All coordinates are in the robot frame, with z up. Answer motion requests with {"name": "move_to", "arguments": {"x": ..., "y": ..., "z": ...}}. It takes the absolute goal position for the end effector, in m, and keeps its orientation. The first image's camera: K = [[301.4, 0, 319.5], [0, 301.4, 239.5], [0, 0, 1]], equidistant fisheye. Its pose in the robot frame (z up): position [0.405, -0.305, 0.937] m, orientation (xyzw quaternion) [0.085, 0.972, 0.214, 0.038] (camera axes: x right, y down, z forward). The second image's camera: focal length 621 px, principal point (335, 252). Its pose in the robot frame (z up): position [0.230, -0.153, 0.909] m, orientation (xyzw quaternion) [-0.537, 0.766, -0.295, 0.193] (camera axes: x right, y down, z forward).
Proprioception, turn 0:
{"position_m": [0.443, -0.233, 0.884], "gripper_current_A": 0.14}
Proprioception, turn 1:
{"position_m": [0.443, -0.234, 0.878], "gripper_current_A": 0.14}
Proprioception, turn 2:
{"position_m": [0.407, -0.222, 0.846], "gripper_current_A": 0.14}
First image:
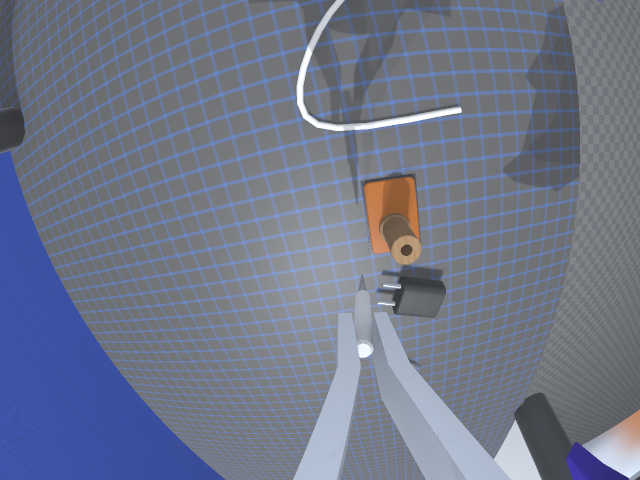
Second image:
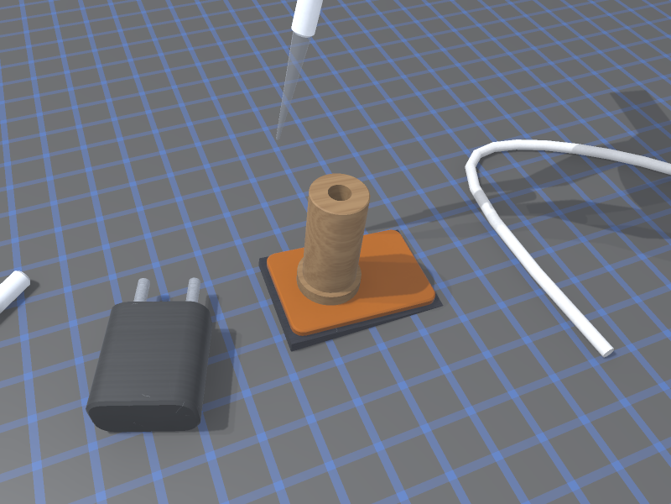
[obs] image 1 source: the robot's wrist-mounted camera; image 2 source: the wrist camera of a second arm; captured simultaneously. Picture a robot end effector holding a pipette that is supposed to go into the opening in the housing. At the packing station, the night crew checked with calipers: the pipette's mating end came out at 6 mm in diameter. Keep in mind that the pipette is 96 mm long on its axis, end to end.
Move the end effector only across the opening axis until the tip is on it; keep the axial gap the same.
{"name": "move_to", "arguments": {"x": 0.376, "y": -0.234, "z": 0.845}}
